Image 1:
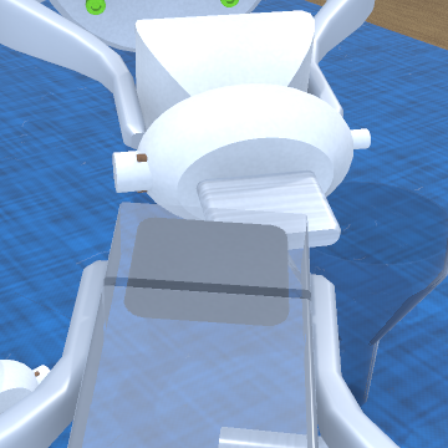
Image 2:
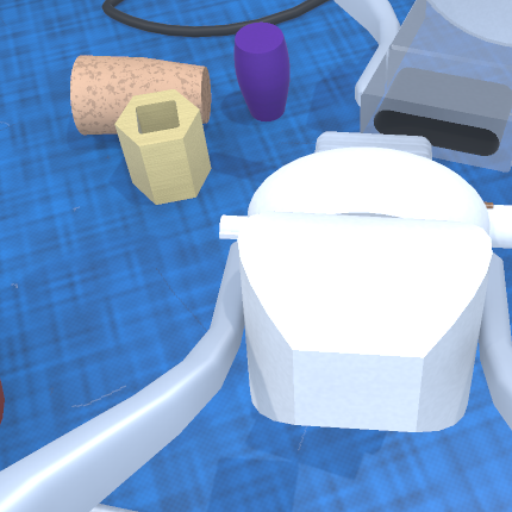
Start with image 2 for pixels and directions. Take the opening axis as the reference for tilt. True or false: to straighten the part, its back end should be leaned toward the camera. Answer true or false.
false

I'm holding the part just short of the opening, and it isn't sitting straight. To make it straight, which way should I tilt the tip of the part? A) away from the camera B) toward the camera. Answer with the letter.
B

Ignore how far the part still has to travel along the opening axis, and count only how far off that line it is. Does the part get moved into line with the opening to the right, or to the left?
right

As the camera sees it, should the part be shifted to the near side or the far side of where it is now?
the near side

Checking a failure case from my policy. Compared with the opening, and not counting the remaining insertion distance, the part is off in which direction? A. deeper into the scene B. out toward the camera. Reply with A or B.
A

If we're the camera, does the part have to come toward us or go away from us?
toward us

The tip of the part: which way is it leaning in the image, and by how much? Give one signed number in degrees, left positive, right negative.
14°

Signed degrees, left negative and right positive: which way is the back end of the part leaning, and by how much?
+14°
